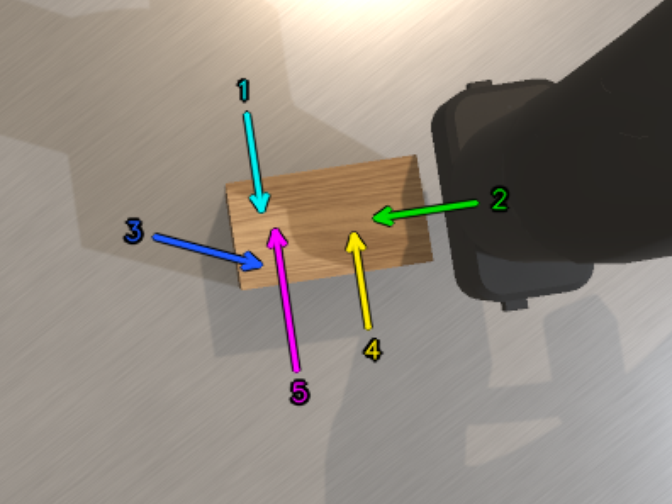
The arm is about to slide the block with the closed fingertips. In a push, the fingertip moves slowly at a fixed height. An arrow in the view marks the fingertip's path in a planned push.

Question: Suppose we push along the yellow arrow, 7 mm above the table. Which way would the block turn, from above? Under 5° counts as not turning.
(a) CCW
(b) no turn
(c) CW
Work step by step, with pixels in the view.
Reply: The push goes from (368, 327) to (353, 235).
In the view, it goes mostly up.
The center of mass is at (322, 225). Projected to the push's height, it's at (317, 227).
The push's line passes right of the center of mass.
Pushing up, right of the center of mass, turns it counterclockwise.
Answer: a
